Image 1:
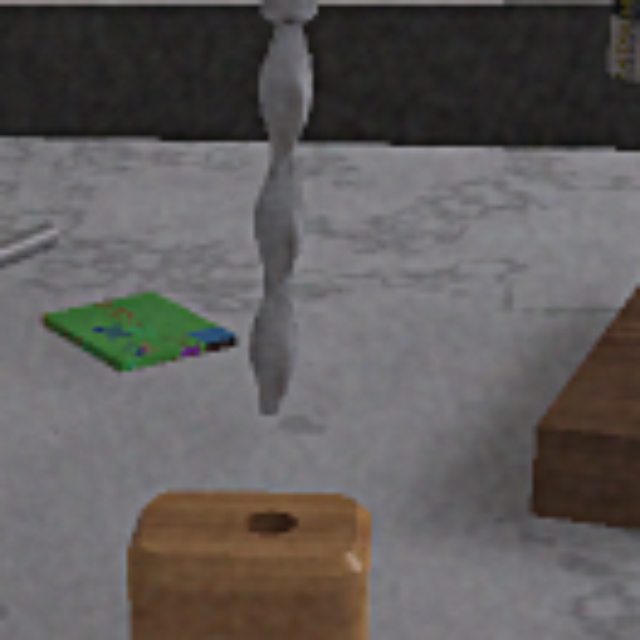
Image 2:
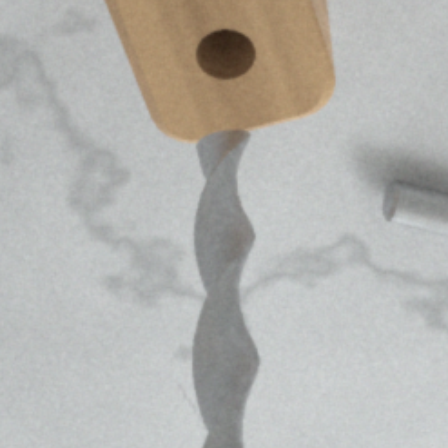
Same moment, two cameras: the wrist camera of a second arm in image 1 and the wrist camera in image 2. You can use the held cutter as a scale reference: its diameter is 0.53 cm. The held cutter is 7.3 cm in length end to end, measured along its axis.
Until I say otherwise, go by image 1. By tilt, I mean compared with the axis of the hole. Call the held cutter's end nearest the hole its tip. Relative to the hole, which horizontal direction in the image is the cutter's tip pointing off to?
Left
